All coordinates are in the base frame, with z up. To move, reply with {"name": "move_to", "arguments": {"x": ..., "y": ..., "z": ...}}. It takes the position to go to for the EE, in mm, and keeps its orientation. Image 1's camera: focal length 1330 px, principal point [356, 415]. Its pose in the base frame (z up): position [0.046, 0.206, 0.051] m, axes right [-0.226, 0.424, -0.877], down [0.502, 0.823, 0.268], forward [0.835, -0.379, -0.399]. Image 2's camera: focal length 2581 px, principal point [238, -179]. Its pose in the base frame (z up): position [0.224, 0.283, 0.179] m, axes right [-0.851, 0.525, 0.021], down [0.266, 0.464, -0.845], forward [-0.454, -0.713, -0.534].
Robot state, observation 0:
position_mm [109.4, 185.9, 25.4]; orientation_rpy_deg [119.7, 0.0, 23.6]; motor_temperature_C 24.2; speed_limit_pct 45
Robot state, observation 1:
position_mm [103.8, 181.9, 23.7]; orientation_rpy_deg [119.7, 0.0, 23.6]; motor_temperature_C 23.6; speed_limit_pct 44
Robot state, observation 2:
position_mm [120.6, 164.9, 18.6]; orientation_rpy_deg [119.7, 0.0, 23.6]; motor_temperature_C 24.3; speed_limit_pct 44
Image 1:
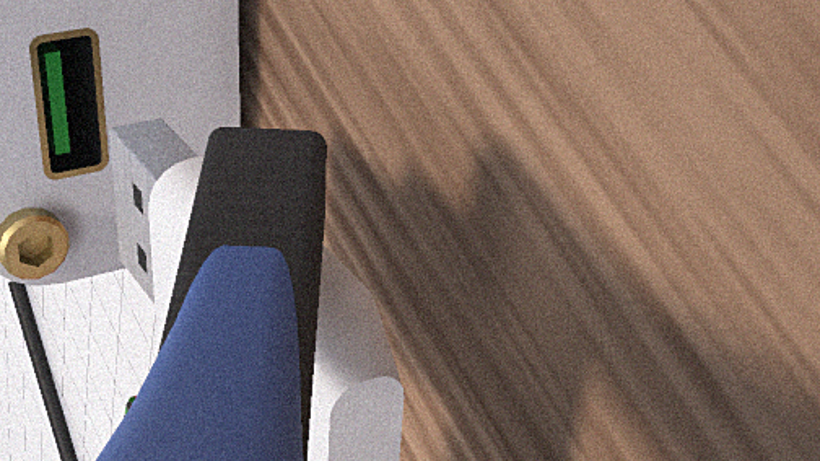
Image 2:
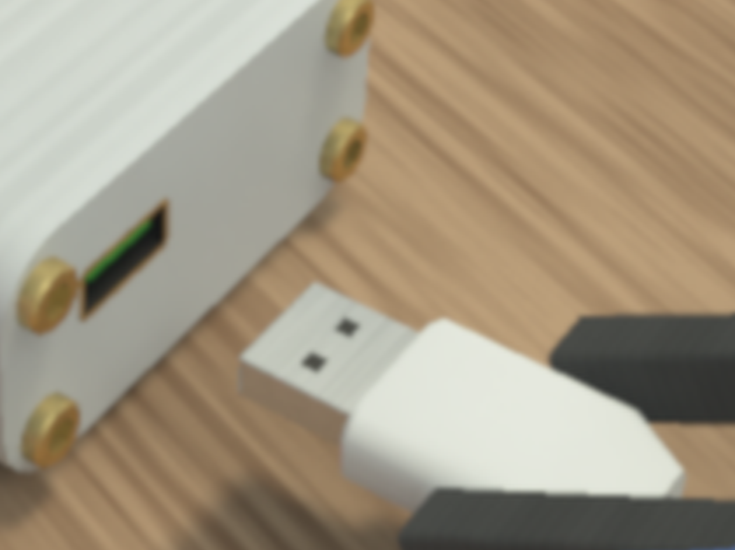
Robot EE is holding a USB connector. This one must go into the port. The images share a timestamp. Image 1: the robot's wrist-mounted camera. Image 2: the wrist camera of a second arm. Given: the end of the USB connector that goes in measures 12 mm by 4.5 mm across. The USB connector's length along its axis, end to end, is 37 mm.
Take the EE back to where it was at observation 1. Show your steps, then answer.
Now at [120.6, 164.9, 18.6]
Move by [-16.8, 17.0, 5.1]
x: 120.6 - 16.8 = 103.8
y: 164.9 + 17.0 = 181.9
z: 18.6 + 5.1 = 23.7
Answer: {"name": "move_to", "arguments": {"x": 103.8, "y": 181.9, "z": 23.7}}
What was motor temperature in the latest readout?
24.3 C
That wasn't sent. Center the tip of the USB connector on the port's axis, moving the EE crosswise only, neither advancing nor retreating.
{"name": "move_to", "arguments": {"x": 120.4, "y": 164.8, "z": 18.6}}
